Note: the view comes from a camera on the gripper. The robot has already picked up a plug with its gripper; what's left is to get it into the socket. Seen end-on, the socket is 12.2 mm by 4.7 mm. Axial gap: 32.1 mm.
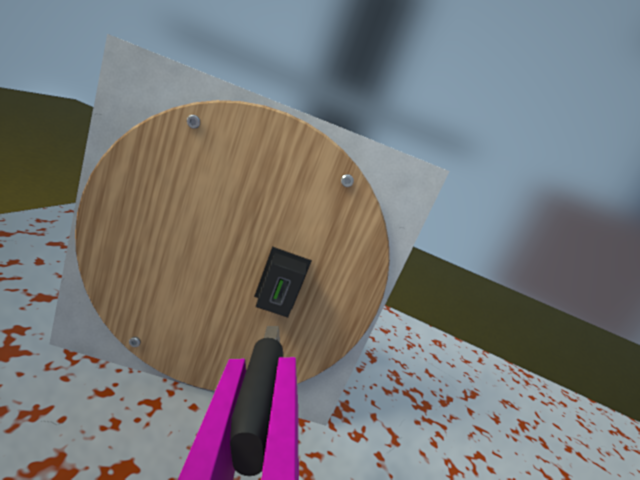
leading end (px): (274, 339)
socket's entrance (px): (280, 291)
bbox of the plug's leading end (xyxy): [266, 325, 280, 353]
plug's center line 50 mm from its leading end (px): (248, 451)
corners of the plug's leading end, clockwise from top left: (266, 325), (279, 325), (280, 353), (269, 353)
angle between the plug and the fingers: 2°
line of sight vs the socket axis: 27°
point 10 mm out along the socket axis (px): (278, 301)
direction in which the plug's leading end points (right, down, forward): [0.01, -0.31, 0.95]
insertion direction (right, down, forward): [-0.01, -0.32, 0.95]
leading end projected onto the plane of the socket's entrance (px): (281, 299)
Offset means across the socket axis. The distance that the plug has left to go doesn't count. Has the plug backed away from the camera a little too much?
Yes
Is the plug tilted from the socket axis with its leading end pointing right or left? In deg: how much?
right, 2°
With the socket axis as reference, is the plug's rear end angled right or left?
left
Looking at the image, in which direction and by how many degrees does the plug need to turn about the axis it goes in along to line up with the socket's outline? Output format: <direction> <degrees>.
clockwise 22
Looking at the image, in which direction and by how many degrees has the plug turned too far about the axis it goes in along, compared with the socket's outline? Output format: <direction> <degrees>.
counterclockwise 22
